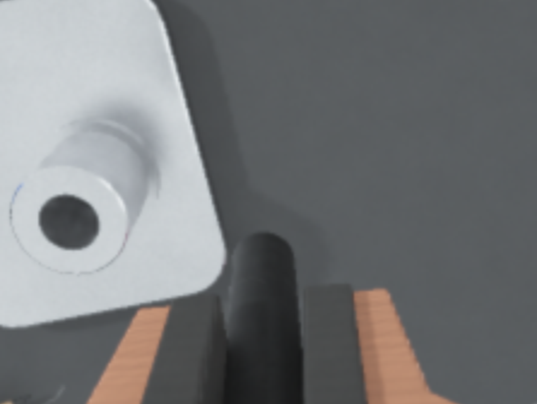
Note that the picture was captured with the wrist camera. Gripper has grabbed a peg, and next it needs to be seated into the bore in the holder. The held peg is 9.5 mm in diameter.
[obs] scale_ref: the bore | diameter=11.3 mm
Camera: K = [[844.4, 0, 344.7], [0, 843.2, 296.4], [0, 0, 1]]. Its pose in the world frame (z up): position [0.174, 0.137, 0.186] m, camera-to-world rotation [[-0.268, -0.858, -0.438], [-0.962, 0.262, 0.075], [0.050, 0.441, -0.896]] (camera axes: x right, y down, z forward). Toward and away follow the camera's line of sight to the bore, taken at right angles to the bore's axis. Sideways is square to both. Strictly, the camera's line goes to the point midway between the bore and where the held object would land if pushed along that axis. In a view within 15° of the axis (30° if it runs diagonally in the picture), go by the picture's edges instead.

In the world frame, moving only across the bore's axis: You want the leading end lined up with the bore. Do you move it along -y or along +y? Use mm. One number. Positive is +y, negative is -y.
37.4
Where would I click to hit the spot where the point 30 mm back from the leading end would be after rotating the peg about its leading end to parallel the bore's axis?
(254, 360)
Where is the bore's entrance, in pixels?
(69, 222)
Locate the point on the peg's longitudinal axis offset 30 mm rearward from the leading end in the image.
(265, 363)
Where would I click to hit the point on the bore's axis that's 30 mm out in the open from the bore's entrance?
(22, 293)
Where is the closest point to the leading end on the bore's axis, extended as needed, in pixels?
(20, 294)
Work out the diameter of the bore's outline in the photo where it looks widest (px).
64 px
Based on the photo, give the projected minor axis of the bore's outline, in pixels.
54 px
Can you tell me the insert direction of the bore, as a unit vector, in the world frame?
[0.00, 0.00, -1.00]
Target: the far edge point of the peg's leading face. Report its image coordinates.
(251, 286)
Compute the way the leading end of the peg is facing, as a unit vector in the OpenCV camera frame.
[-0.09, -0.46, 0.88]
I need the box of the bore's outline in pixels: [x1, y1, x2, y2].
[38, 194, 100, 250]
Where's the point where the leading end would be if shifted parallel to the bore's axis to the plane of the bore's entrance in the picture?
(269, 194)
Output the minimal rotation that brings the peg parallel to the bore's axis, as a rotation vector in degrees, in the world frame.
[-2, 2, 0]
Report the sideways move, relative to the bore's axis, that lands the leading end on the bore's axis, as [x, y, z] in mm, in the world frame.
[5.3, 37.4, 0.0]
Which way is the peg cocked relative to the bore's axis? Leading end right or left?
left
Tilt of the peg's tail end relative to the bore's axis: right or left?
right
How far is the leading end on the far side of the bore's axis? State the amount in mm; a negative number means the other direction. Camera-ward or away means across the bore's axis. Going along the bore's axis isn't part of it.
-20.2
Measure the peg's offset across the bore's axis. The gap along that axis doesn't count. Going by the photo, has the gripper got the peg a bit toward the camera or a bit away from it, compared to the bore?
A bit toward the camera, 20.2 mm.
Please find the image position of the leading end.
(263, 260)
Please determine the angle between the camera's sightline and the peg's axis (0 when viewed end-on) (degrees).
25°
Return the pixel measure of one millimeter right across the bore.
5.6
